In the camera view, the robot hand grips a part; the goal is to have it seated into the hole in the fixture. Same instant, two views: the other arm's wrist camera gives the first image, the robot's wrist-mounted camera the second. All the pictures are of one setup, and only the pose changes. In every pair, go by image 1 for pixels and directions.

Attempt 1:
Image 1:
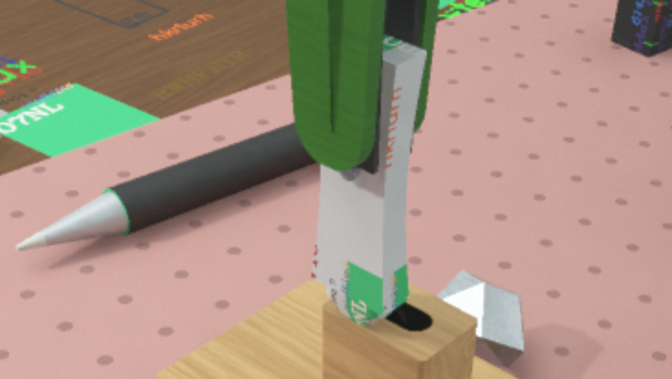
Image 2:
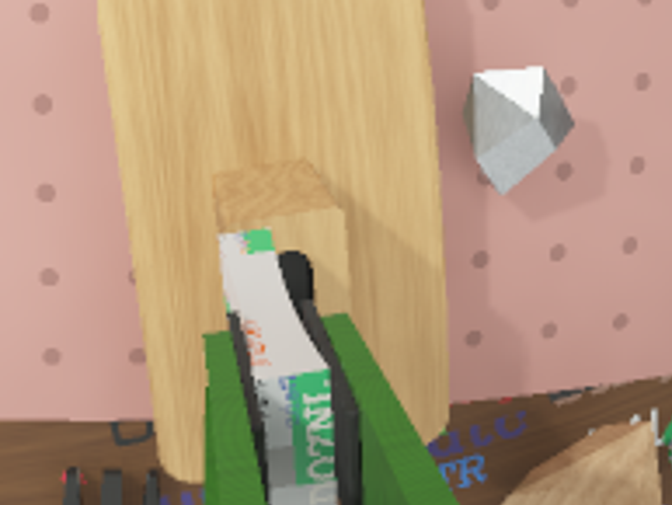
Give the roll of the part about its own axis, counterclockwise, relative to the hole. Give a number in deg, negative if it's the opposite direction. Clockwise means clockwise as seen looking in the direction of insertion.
0.0
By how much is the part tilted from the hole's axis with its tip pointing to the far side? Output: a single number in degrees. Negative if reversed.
-0.2
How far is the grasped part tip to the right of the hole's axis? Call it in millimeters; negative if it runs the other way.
-9.3
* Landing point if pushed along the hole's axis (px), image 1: (358, 318)

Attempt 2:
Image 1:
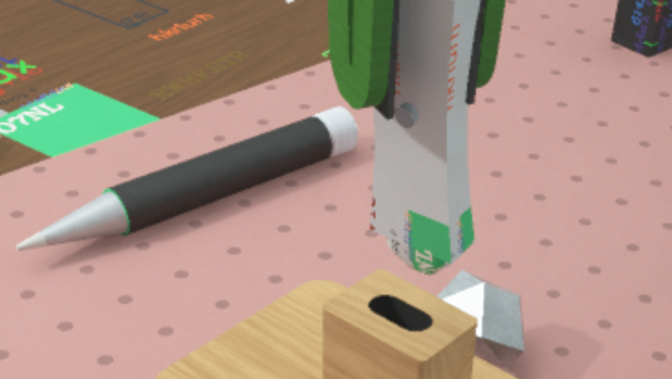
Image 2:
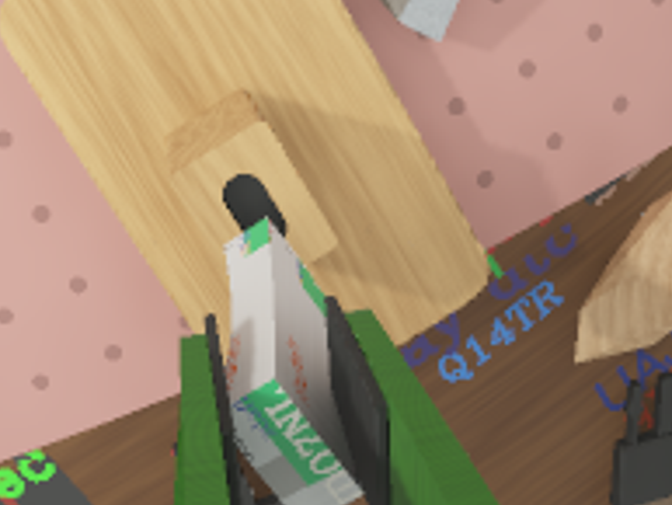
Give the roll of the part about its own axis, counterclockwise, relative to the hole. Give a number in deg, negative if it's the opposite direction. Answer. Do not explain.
4.3
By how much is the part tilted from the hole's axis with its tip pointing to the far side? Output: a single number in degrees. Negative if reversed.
5.0
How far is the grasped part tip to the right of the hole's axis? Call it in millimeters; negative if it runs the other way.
4.2
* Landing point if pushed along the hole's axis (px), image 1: (418, 322)

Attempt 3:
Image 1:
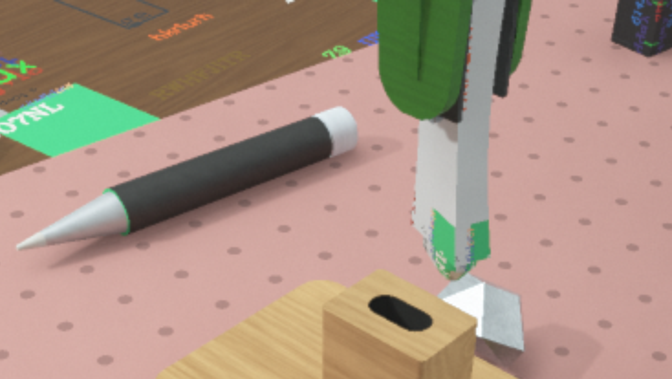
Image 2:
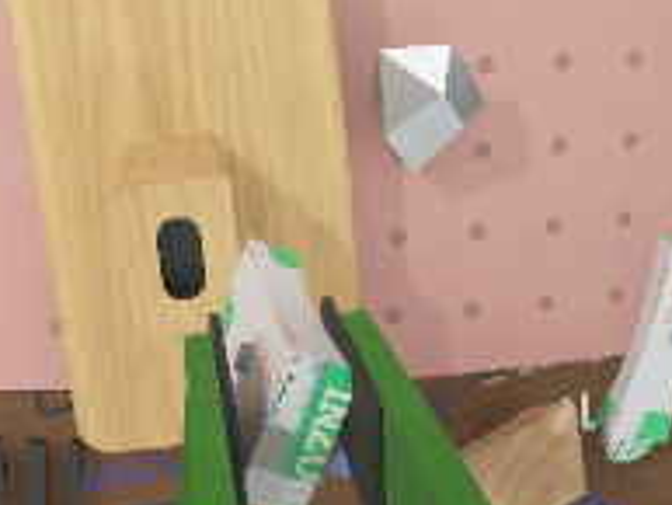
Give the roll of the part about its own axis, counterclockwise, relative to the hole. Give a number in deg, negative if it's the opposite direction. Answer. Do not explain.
-24.5
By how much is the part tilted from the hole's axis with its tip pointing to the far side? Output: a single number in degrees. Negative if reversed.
-2.7
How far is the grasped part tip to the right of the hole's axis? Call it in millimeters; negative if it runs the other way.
10.3
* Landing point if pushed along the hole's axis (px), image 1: (446, 299)

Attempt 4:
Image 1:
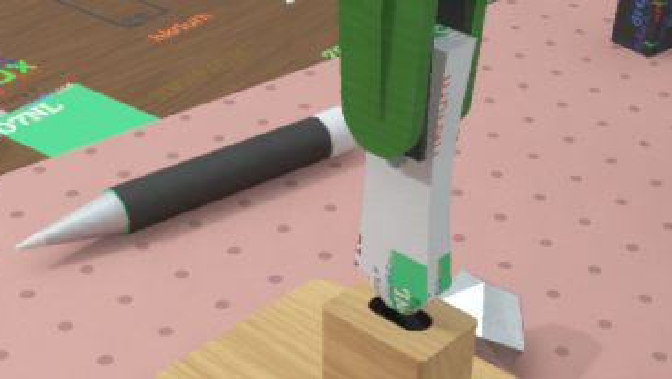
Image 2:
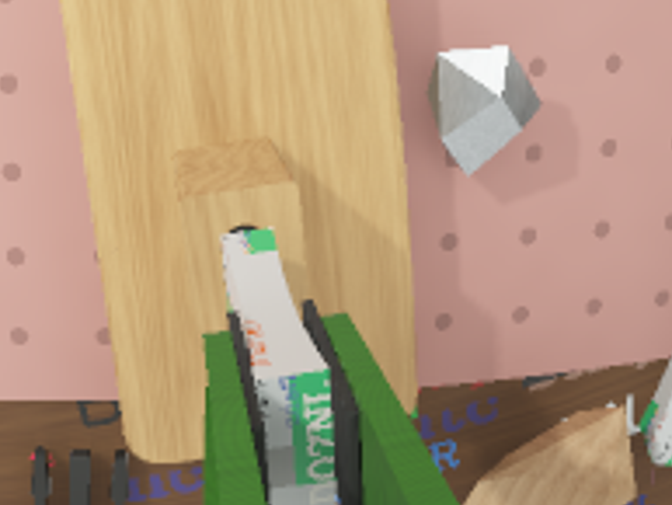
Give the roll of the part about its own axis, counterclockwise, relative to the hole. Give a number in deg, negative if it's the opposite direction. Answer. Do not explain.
0.0
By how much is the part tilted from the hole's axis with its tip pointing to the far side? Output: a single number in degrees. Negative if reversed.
0.0
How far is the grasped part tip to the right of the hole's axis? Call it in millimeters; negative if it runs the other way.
0.0
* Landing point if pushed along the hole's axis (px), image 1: (400, 312)

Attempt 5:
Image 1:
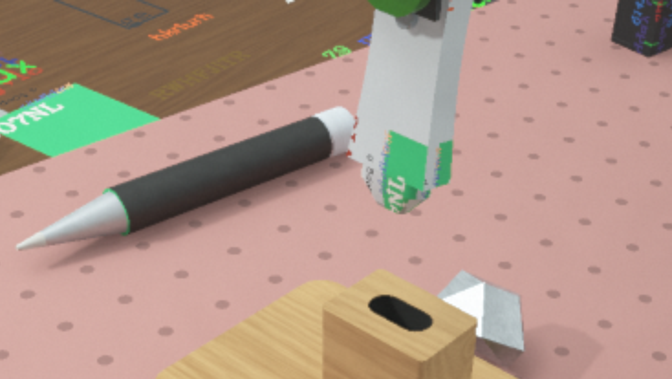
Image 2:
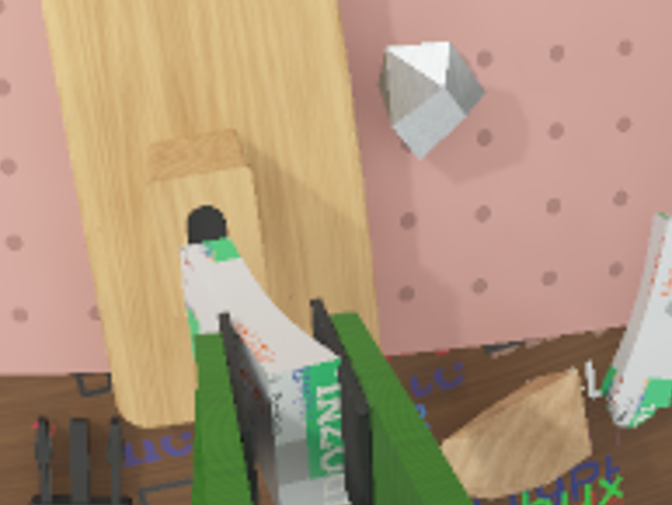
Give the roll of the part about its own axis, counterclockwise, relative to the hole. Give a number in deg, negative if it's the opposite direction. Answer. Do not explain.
-1.9
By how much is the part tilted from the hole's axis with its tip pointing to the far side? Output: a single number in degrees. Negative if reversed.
-8.8
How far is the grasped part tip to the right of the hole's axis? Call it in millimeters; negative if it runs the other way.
-3.0
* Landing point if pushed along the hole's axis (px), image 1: (386, 313)

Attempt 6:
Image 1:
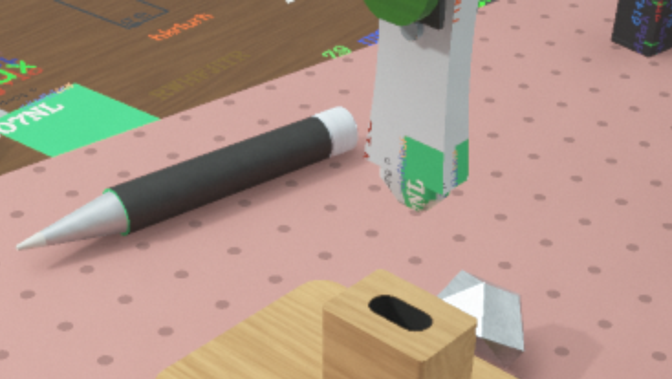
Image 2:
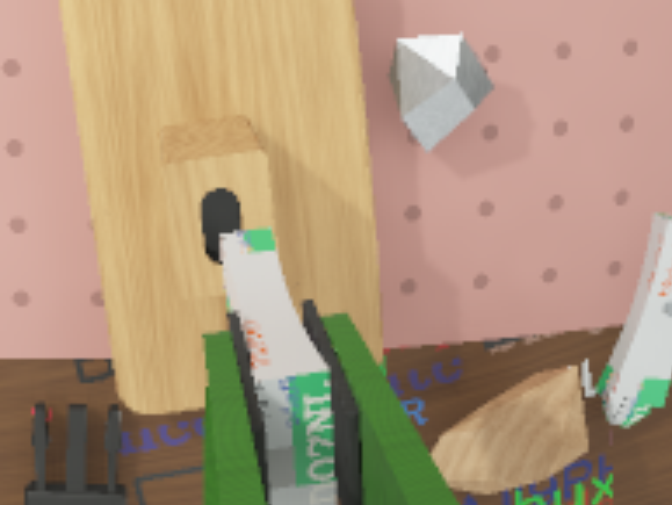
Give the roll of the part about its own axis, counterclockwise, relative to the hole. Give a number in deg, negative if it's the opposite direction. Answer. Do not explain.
0.0
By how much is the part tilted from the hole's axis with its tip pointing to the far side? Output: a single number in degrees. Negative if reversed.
0.0
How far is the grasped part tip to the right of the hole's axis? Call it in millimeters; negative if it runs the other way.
1.3
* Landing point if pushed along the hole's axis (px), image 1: (406, 308)
